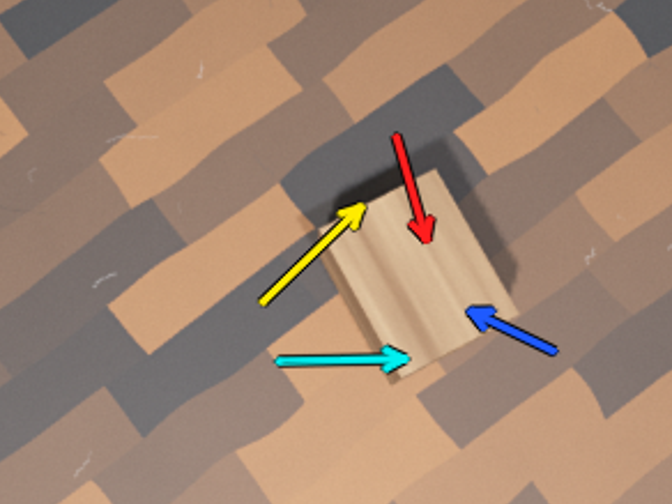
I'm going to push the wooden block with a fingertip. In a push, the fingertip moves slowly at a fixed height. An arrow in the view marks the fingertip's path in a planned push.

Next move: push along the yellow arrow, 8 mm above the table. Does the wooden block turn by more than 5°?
Yes
